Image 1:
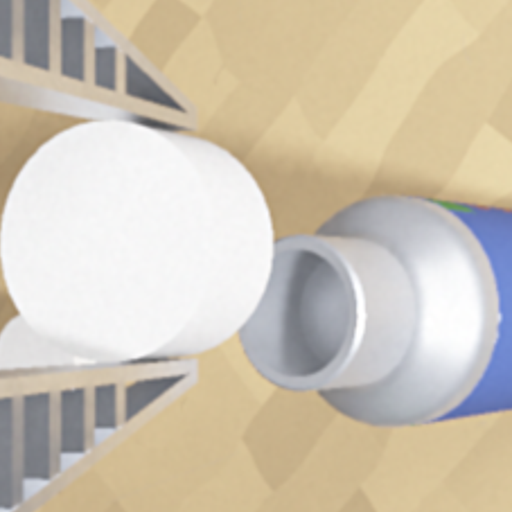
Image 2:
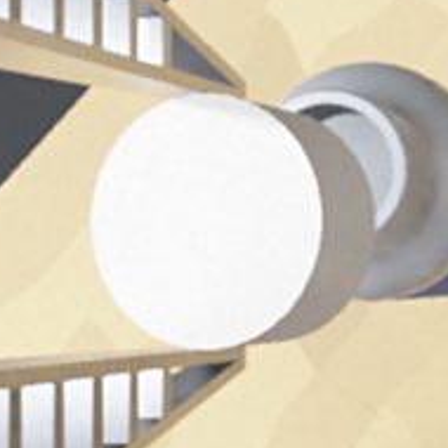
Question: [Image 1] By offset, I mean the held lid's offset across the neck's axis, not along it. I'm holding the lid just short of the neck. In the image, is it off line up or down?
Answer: up

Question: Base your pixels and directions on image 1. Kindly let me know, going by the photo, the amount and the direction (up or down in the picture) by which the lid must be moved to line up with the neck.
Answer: Down, 8.1 mm

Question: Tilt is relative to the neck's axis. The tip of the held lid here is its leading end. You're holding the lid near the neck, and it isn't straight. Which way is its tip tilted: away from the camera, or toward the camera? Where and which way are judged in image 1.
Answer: away
